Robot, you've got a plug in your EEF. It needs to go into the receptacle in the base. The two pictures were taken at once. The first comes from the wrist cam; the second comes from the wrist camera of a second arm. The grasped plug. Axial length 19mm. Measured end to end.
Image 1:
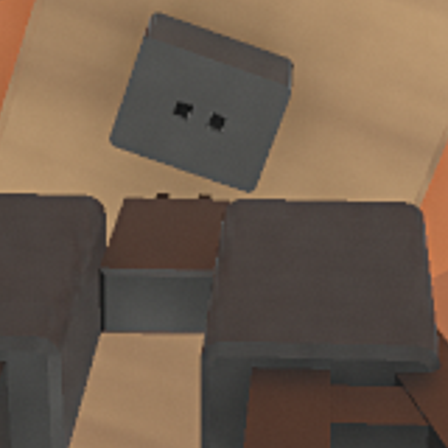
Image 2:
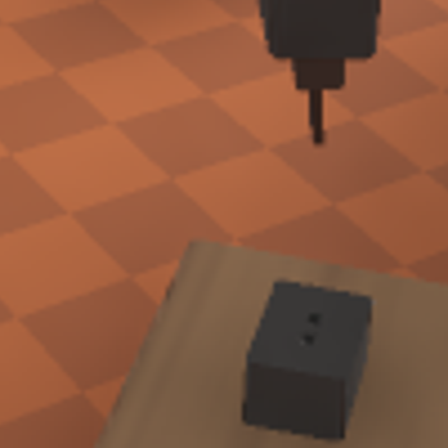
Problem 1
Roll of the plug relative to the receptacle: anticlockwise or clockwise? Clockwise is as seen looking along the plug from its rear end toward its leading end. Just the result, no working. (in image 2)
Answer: anticlockwise
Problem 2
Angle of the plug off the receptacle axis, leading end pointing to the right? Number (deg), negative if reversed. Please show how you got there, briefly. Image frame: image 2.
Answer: Leading end at x=316, y=133
10 mm back along its center line: x=315, y=18
If it were straight, that would be at x=326, y=18
The difference has a component of 11.0 px to the left
At about 13.77 px/mm, that's 11.0 / 13.77 = 0.8 mm
Its rear end leans asin(0.8 / 10) = 5° that way, so its leading end points to the right
So: 5
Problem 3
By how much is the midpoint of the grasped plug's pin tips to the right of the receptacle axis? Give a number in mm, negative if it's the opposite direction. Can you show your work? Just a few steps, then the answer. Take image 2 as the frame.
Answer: Leading end at x=316, y=133, receptacle at x=311, y=328
Gap along the axis ≈ 18.7 mm
Pushed straight in, it lands at x=299, y=325
Its miss has a component of 12.4 px to the left
Scale that way ≈ 12.37 px/mm
Offset = 12.4 / 12.37 = 1.0 mm
So: -1.0
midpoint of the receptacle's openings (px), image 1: x=199, y=116
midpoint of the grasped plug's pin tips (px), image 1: x=184, y=199
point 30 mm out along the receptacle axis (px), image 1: x=162, y=288
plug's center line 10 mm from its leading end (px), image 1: x=171, y=250
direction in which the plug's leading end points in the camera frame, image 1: [0.04, -0.35, 0.94]
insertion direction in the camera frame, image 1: [0.04, -0.42, 0.90]
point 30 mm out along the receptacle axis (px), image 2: x=341, y=5
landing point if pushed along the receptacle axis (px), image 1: x=204, y=103
